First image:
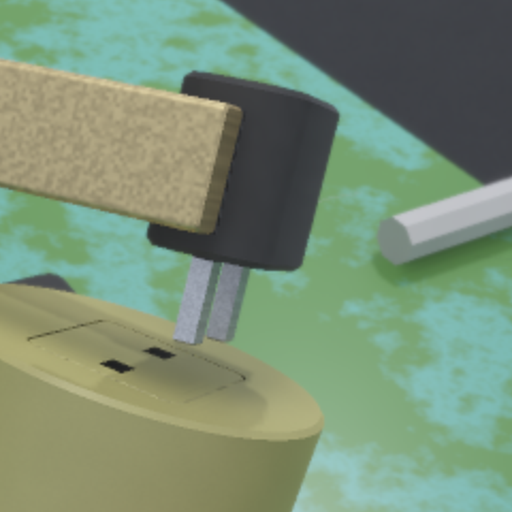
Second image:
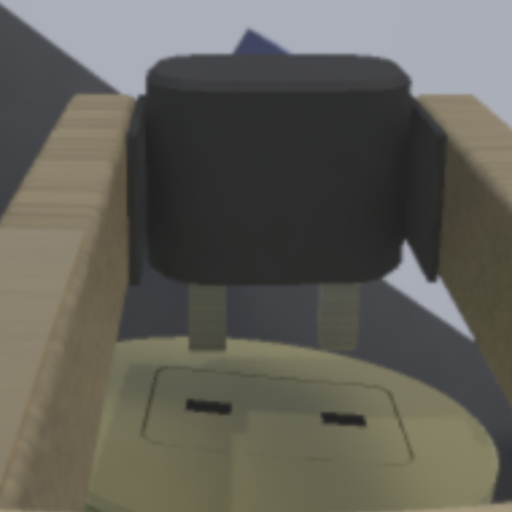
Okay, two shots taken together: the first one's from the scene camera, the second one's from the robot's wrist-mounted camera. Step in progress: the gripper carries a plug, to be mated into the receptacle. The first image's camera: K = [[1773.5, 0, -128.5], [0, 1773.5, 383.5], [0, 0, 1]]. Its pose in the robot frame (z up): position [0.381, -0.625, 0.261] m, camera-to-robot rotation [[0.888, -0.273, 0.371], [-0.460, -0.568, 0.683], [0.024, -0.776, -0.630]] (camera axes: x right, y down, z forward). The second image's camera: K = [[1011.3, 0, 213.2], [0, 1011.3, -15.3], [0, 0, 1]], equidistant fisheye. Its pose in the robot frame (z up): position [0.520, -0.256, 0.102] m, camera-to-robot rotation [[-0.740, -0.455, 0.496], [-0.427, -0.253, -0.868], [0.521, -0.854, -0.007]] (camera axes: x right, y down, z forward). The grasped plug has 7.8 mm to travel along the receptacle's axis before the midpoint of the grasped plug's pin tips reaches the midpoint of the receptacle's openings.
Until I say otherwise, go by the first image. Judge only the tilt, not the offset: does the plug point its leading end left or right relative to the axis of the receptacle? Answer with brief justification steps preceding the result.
Leading end at (203, 341)
30 mm back along its center line: (241, 188)
If it were straight, that would be at (254, 193)
The difference has a component of 14.3 px left
At about 5.39 px/mm, that's 14.3 / 5.39 = 2.7 mm
Its back end leans asin(2.7 / 30) = 5° that way, so its leading end points right
Answer: Right

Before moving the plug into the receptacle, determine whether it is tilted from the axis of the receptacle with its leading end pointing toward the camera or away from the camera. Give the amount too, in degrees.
Toward, 8 deg

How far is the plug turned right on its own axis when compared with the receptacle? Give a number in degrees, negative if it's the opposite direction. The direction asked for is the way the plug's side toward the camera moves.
3

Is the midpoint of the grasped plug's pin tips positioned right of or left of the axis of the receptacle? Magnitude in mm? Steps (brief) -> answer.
Leading end at (203, 341), receptacle at (139, 359)
Gap along the axis ≈ 7.8 mm
Pushed straight in, it lands at (190, 378)
Its miss has a component of 55.0 px right
Scale that way ≈ 5.21 px/mm
Offset = 55.0 / 5.21 = 10.6 mm
Answer: Right, 10.6 mm

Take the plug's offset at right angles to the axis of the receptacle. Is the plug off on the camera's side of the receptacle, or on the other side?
the camera's side

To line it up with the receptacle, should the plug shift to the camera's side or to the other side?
the other side
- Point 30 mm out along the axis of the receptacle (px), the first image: (187, 213)
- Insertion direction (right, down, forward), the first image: [-0.26, 0.92, 0.29]
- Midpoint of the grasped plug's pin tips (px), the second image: (272, 347)
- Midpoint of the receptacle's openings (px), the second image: (276, 413)
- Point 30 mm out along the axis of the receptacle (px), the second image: (299, 238)
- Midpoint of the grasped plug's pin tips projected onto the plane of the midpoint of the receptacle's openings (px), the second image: (266, 388)
